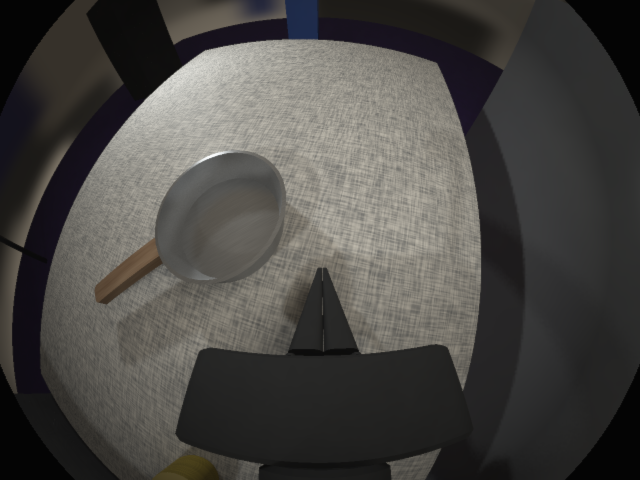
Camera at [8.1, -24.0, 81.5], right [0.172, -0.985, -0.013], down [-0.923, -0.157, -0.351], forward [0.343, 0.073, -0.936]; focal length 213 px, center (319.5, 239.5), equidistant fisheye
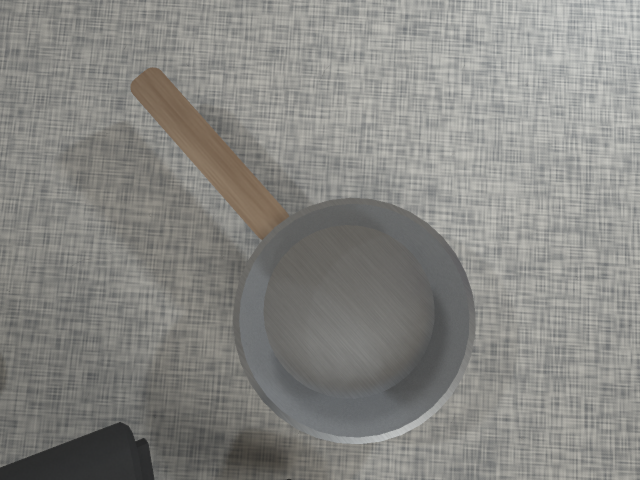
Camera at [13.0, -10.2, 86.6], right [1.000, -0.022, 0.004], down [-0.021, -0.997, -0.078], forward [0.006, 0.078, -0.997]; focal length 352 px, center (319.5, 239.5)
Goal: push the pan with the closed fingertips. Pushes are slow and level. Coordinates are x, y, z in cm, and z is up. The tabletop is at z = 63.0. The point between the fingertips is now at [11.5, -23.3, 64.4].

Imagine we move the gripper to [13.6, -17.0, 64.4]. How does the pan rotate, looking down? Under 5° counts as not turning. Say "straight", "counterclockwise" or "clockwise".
straight
